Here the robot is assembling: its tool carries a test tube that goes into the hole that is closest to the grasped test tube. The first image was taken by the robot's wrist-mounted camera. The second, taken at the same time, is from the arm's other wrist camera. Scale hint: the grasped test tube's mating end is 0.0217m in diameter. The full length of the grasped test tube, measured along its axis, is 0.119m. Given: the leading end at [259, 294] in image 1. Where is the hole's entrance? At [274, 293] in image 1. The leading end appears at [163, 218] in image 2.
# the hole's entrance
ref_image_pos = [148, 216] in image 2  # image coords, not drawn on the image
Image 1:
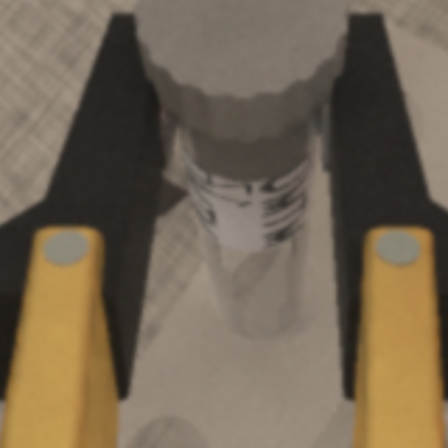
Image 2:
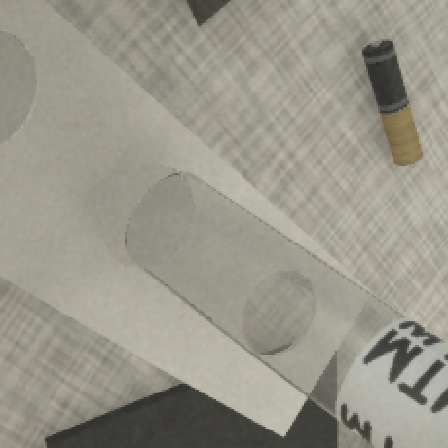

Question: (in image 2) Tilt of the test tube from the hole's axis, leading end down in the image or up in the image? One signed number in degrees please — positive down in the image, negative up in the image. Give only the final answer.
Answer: -8
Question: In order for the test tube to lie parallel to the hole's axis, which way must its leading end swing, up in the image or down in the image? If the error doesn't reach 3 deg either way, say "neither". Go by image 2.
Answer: Down
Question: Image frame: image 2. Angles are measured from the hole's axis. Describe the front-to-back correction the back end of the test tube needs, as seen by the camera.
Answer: Leaning toward the camera
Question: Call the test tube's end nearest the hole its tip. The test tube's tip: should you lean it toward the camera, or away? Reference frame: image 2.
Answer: away
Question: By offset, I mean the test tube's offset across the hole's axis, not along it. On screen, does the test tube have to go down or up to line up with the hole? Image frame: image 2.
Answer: Down
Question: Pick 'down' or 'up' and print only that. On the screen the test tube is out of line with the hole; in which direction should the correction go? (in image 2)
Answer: down
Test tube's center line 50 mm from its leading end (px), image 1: [254, 212]
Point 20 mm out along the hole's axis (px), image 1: [249, 288]
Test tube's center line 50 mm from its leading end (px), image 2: [339, 344]
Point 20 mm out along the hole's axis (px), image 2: [193, 237]
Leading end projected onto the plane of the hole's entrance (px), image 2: [146, 211]
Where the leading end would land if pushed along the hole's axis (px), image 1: [269, 296]
